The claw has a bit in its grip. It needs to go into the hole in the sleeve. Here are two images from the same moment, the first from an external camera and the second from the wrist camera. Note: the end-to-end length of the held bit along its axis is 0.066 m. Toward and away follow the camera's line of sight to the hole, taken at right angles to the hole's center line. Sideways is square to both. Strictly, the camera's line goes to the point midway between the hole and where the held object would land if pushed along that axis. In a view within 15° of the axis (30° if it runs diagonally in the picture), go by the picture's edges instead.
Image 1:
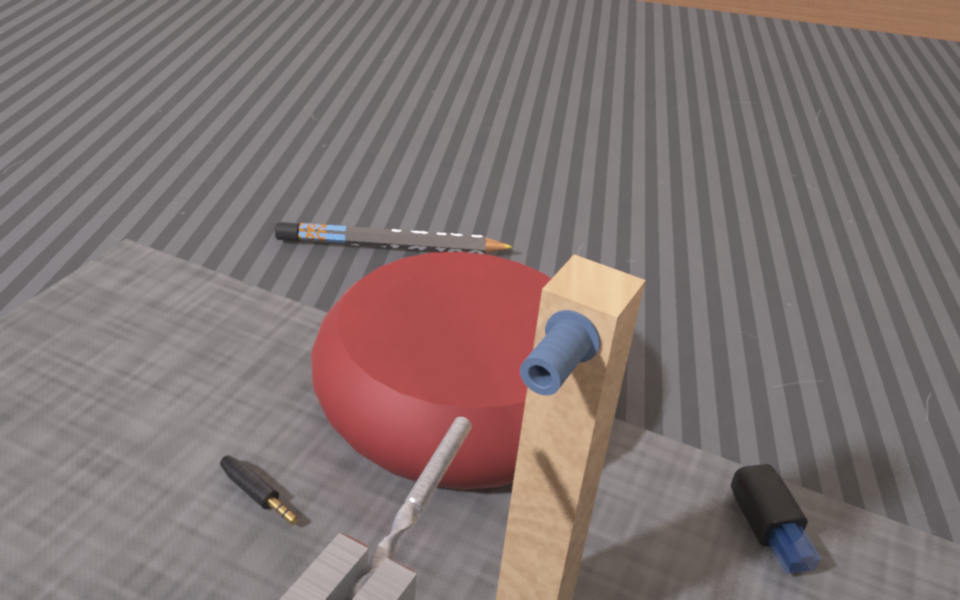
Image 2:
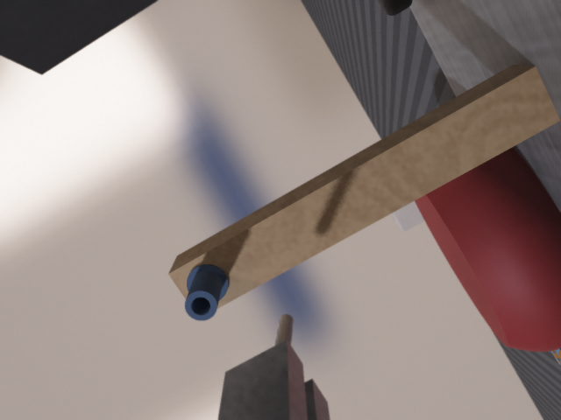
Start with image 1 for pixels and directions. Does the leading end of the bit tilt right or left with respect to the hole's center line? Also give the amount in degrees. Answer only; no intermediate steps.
left, 7 degrees

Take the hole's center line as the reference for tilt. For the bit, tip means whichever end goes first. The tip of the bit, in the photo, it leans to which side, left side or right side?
left

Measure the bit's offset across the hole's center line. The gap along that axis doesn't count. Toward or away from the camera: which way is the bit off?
Away from the camera

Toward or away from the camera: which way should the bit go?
Toward the camera

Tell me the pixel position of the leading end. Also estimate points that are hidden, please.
(463, 422)

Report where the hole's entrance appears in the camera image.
(539, 376)

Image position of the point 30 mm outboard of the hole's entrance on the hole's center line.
(476, 456)

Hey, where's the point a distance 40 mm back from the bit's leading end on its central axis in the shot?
(392, 540)

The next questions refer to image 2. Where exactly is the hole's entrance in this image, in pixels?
(201, 305)

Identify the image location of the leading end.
(286, 320)

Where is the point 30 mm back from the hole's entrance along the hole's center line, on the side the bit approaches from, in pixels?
(187, 353)

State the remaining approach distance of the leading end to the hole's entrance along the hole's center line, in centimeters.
0.28 cm

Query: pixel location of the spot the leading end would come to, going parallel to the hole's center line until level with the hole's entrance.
(286, 316)

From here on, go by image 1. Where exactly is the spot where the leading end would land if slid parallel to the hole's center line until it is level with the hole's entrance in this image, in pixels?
(469, 416)
